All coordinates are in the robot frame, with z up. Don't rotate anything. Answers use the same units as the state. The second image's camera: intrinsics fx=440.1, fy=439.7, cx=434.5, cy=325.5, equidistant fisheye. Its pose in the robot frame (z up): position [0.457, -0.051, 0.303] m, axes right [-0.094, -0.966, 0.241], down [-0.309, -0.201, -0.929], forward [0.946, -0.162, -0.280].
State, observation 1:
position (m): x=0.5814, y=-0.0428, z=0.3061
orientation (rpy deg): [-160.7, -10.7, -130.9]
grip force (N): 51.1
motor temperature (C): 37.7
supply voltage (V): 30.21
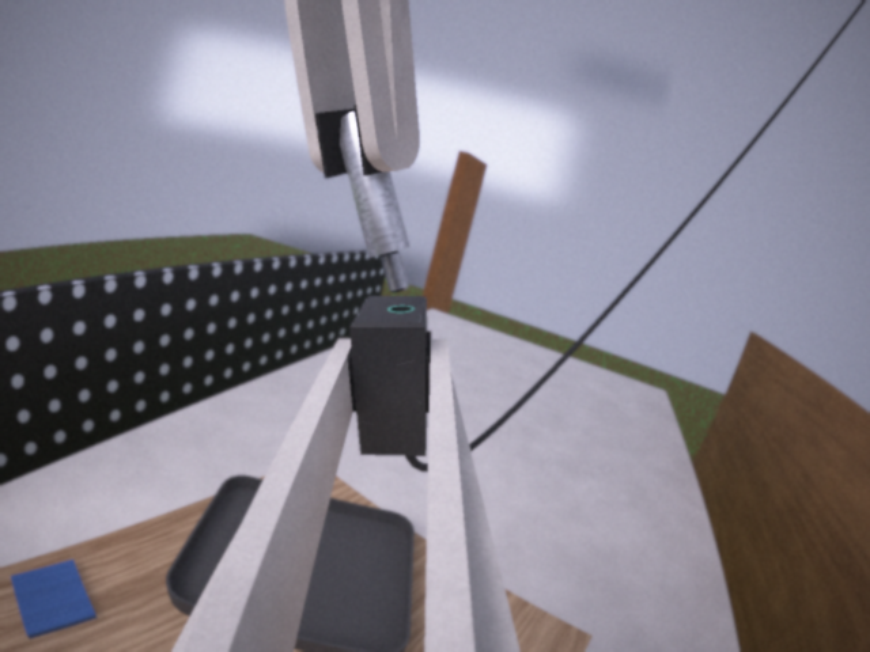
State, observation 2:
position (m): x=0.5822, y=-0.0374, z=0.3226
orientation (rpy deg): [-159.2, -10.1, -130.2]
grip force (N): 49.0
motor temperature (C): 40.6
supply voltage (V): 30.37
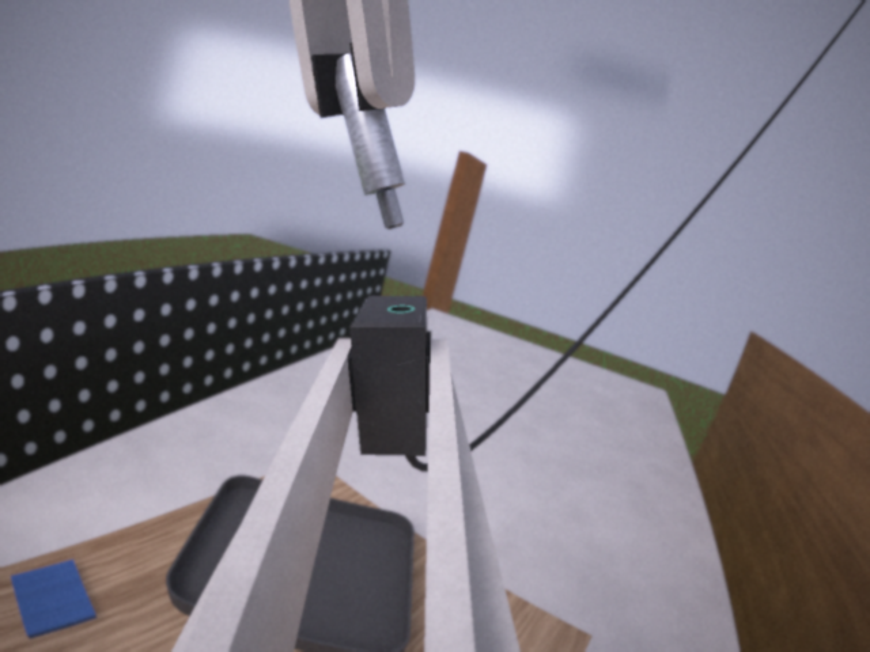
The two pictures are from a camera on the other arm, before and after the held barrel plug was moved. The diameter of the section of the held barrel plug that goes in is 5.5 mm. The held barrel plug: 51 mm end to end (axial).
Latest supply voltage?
30.37 V
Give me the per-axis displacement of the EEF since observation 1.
x=0.0008, y=0.0054, z=0.0165
